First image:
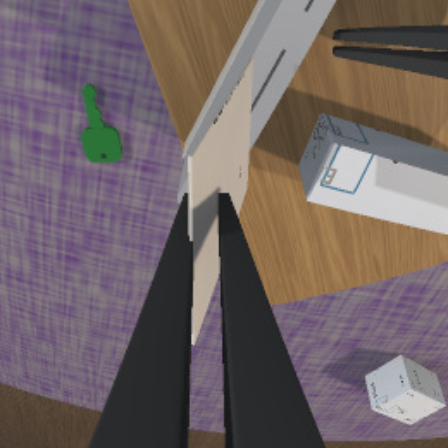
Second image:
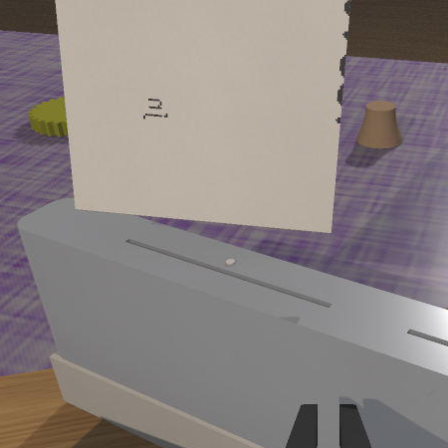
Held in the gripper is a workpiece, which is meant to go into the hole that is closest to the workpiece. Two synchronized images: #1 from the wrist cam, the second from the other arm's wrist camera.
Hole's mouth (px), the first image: (252, 107)
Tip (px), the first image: (249, 126)
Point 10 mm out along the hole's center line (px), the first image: (253, 117)
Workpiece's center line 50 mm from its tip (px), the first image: (223, 188)
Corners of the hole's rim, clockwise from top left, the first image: (281, 50), (285, 52), (225, 158), (222, 157)
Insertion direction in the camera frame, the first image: [0.06, -0.43, 0.90]
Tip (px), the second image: (203, 221)
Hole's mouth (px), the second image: (221, 270)
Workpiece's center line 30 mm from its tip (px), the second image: (202, 71)
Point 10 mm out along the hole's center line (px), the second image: (216, 230)
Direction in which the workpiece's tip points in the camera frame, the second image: [-0.08, 0.90, 0.44]
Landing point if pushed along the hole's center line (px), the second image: (209, 266)
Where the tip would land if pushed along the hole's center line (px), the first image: (248, 113)
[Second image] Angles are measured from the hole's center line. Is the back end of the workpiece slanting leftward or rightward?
It slants rightward.
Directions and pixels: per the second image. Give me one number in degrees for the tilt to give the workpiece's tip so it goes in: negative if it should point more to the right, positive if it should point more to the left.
-7°
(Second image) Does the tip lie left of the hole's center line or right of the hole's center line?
Left
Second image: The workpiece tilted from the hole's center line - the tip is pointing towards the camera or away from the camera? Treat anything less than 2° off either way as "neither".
Towards
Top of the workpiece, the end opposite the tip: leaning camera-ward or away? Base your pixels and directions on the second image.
Away
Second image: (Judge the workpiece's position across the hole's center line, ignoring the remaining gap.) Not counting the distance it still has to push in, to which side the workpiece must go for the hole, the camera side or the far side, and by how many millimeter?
To the camera side, 2.2 mm.
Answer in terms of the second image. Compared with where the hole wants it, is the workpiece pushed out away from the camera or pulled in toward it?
Pushed out
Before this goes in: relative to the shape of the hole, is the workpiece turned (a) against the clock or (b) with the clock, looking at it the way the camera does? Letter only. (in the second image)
a
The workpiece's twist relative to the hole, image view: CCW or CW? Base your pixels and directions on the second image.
CCW
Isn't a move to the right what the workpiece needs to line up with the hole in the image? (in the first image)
Yes
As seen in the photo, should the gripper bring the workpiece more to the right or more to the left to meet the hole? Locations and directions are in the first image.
It should bring it more to the right.
